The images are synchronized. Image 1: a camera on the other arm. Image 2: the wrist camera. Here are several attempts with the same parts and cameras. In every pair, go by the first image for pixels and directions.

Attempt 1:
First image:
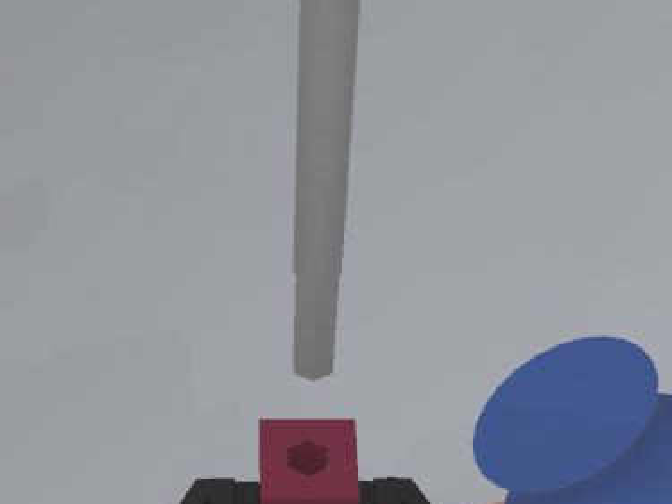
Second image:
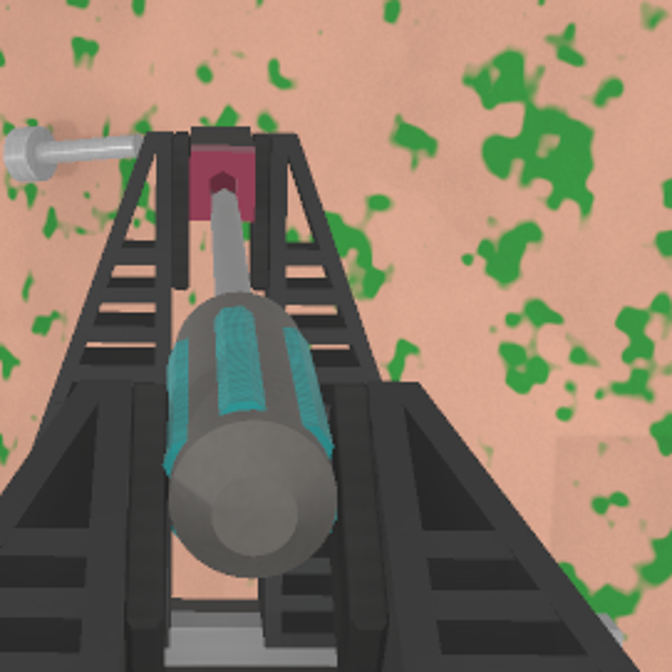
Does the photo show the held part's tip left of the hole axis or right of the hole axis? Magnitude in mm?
0.0 mm
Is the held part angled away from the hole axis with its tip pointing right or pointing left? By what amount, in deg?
0°
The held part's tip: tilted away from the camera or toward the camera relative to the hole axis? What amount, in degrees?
0°
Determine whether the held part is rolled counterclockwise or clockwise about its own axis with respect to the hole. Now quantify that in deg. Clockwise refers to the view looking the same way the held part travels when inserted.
0°
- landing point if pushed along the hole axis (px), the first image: (308, 457)

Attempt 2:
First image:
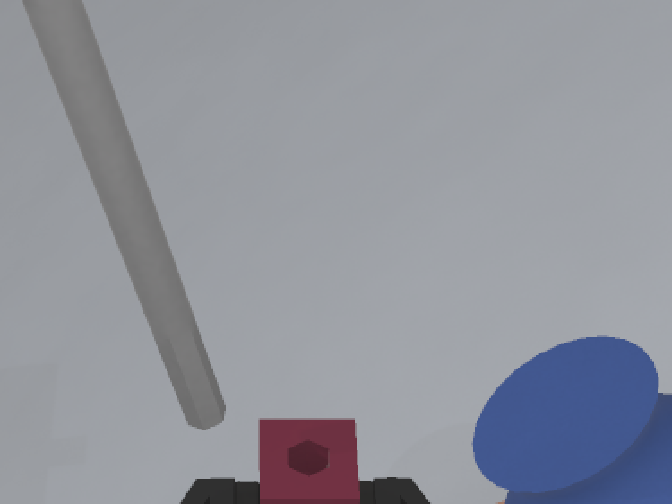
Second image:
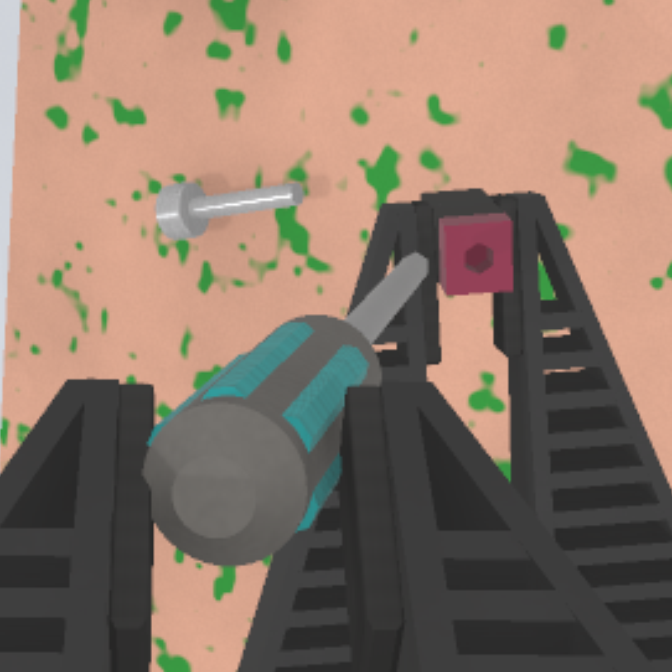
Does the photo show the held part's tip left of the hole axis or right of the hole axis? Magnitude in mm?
left, 8.6 mm
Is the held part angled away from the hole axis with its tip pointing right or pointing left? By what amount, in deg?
right, 14°
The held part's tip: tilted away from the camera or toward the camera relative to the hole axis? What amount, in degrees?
toward, 6°
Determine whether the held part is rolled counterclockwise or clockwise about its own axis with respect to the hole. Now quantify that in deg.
clockwise, 5°
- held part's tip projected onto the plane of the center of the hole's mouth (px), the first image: (209, 451)

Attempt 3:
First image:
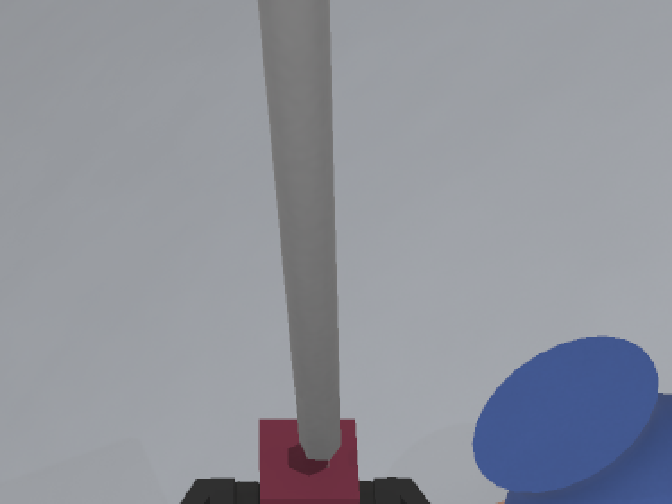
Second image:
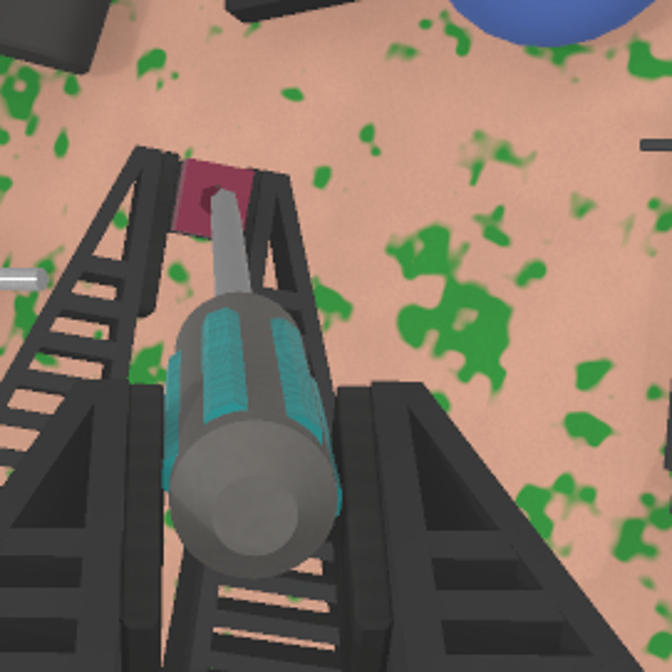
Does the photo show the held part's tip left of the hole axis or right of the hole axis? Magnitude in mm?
right, 1.0 mm
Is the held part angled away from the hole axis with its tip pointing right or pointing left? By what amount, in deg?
right, 3°
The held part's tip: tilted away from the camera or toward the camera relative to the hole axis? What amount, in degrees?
away, 13°
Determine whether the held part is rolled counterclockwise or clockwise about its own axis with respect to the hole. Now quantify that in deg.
counterclockwise, 23°
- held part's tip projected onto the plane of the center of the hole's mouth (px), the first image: (319, 458)
